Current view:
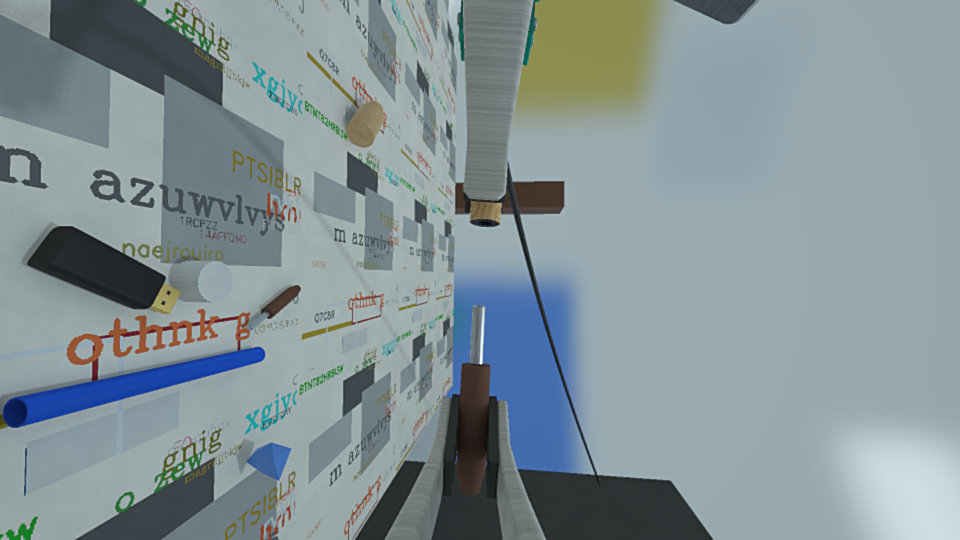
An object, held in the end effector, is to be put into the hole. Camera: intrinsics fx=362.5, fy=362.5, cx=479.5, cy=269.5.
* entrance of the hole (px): (484, 223)
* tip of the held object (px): (479, 305)
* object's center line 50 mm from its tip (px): (470, 475)
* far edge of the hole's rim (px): (484, 225)
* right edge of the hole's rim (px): (492, 223)
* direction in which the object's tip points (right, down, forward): [0.05, -0.99, 0.10]
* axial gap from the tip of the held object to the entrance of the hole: 27.1 mm
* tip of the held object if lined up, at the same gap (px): (479, 305)
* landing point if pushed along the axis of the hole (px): (485, 220)
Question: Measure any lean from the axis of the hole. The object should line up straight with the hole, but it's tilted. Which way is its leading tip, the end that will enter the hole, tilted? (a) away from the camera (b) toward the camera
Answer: b
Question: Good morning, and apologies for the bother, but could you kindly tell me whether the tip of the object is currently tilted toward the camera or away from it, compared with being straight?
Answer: Toward
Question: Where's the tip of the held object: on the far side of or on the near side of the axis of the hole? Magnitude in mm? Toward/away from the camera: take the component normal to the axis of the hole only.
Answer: near side, 3.3 mm
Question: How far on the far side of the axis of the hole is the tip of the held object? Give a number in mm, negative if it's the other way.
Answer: -3.3
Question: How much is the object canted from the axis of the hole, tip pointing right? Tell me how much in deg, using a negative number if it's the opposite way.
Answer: -1
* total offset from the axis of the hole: 3.3 mm
